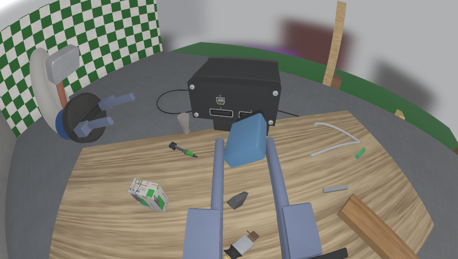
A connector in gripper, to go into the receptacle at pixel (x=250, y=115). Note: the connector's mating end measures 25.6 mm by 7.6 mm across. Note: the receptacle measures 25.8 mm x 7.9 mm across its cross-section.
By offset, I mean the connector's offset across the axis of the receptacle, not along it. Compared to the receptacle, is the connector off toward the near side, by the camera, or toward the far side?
Toward the near side, 19.9 mm.

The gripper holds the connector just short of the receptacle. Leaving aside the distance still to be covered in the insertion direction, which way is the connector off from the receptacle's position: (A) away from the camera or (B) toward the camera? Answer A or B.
B

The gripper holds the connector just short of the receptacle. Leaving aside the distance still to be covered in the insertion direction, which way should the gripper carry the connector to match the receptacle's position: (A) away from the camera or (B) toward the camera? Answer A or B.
A

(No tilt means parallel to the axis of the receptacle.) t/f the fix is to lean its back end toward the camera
false

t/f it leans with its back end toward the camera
true

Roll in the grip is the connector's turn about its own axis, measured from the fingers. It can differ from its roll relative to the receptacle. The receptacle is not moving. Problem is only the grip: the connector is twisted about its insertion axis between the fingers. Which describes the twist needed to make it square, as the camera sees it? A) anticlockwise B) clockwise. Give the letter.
B

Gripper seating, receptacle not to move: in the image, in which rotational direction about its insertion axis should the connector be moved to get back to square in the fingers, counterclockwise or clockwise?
Clockwise

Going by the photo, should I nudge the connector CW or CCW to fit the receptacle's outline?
Nudge it 32° CW.

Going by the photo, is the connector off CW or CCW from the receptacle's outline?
It's off 32° CCW.
